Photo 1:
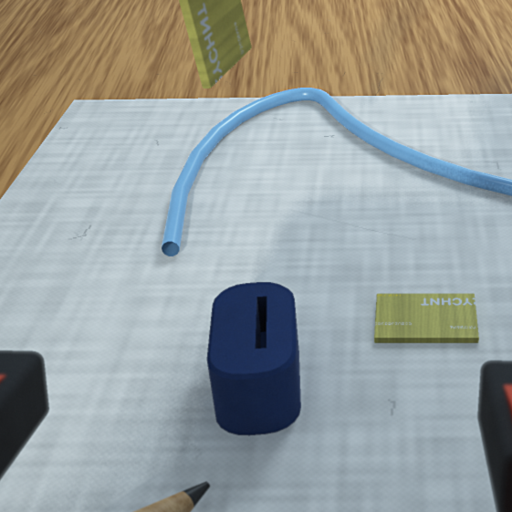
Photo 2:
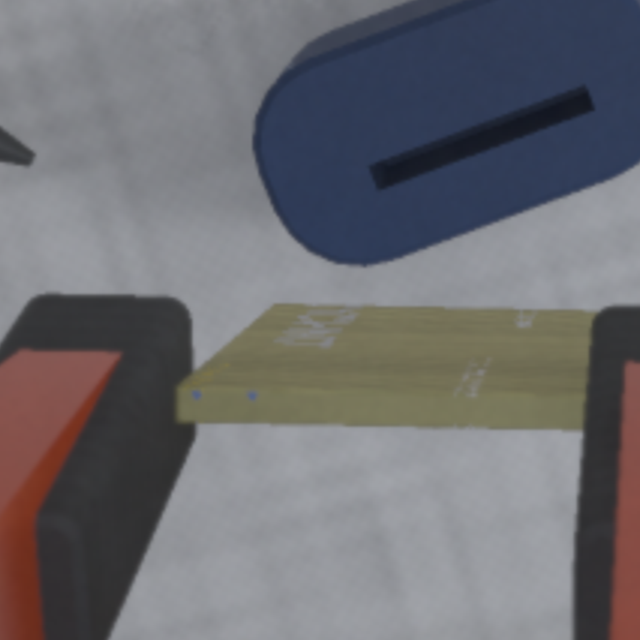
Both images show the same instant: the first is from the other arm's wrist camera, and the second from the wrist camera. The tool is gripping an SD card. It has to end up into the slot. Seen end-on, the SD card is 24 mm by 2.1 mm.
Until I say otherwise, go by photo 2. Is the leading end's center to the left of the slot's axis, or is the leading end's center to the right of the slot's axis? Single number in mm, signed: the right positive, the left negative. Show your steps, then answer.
Leading end at (439, 320), slot at (481, 137)
Gap along the axis ≈ 74.1 mm
Pushed straight in, it lands at (477, 127)
Its miss has a component of 3.8 px to the left
Scale that way ≈ 9.4 px/mm
Offset = 3.8 / 9.4 = 0.4 mm
Answer: -0.4

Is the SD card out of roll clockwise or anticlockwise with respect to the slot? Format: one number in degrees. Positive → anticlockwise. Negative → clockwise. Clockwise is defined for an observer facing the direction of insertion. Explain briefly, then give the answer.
Across its leading end, its midline runs from (274, 317) to (603, 324)
Matched to the slot, that would run from (285, 378) to (592, 263)
So it's rolled about 22° clockwise
Answer: -22

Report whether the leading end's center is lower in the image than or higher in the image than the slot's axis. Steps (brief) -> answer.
Leading end at (439, 320), slot at (481, 137)
Gap along the axis ≈ 74.1 mm
Pushed straight in, it lands at (477, 127)
Its miss has a component of 10.1 px toward the top of the picture
Scale that way ≈ 9.18 px/mm
Offset = 10.1 / 9.18 = 1.1 mm
Answer: higher

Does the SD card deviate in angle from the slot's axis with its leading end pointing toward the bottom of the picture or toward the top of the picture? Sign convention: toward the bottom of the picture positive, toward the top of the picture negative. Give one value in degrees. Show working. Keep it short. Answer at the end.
Leading end at (439, 320)
30 mm back along its center line: (385, 402)
If it were straight, that would be at (411, 461)
The difference has a component of 57.4 px toward the top of the picture
At about 16.12 px/mm, that's 57.4 / 16.12 = 3.6 mm
Its rear end leans asin(3.6 / 30) = 7° that way, so its leading end points toward the bottom of the picture
Answer: 7
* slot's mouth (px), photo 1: (261, 321)
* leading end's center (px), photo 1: (228, 67)
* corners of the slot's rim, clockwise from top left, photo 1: (256, 296), (267, 296), (266, 348), (255, 348)
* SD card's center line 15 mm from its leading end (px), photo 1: (212, 5)
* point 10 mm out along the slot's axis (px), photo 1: (258, 291)
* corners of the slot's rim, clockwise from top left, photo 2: (367, 165), (585, 84), (595, 110), (377, 191)
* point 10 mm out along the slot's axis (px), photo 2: (478, 156)
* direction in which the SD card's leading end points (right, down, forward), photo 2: [-0.01, -0.05, 1.00]
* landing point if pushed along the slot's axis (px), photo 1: (257, 321)

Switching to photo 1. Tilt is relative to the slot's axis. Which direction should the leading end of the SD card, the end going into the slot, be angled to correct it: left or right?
left

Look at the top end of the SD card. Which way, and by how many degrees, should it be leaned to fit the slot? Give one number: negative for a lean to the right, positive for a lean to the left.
-7°
